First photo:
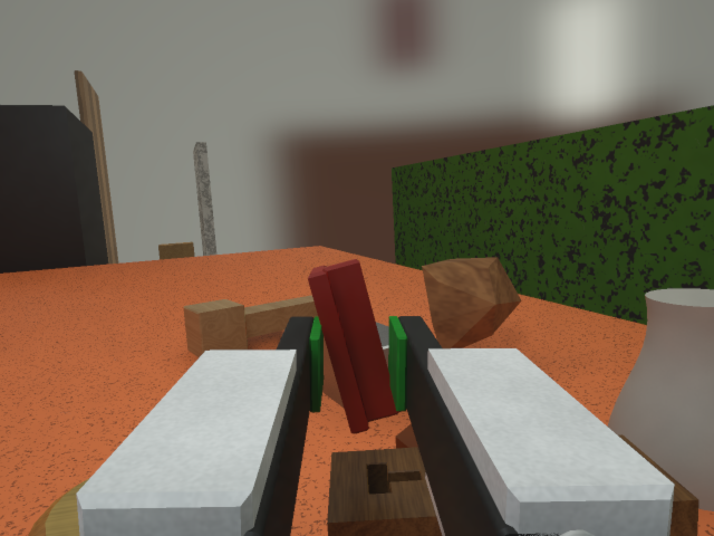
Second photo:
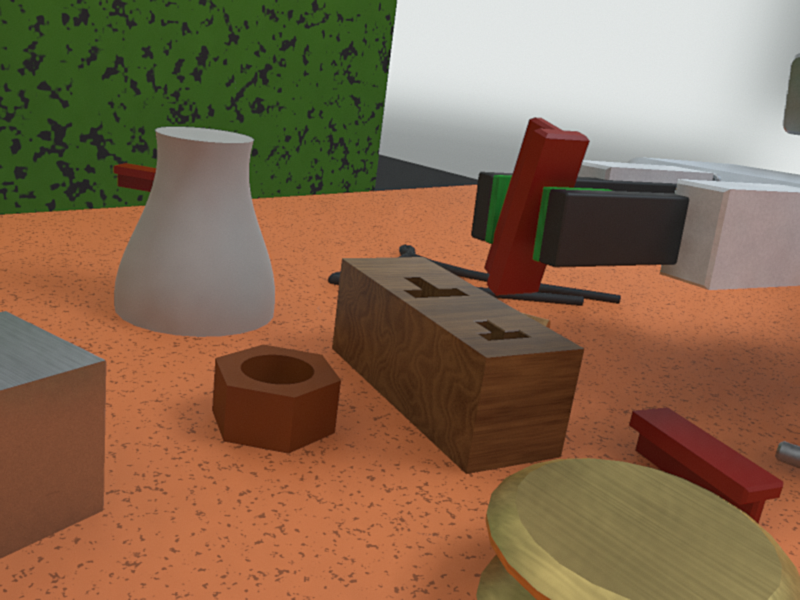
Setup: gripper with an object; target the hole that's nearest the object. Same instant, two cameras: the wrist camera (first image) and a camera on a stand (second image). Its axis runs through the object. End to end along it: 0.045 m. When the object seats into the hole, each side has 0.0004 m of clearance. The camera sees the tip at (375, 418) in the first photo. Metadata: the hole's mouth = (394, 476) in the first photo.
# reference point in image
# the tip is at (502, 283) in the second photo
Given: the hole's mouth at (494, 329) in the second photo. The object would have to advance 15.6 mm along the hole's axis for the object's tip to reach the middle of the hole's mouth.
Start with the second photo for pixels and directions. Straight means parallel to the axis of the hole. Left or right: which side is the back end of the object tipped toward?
Right
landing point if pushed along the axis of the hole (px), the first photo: (378, 470)
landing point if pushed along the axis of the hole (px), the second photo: (492, 335)
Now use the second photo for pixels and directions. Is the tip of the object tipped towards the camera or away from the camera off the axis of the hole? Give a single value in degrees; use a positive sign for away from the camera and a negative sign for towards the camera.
9.5
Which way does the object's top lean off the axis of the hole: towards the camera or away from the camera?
towards
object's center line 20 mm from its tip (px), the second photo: (523, 217)
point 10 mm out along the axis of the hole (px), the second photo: (500, 296)
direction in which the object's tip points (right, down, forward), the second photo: [-0.22, 0.86, 0.47]
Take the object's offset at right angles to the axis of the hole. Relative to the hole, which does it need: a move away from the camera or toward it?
away
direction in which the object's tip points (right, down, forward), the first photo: [0.26, 0.96, 0.13]
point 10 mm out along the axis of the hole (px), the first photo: (392, 442)
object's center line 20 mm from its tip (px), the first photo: (357, 352)
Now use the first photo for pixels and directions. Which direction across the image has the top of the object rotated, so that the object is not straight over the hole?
Left
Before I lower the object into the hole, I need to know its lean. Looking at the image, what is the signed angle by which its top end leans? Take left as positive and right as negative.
11.7°
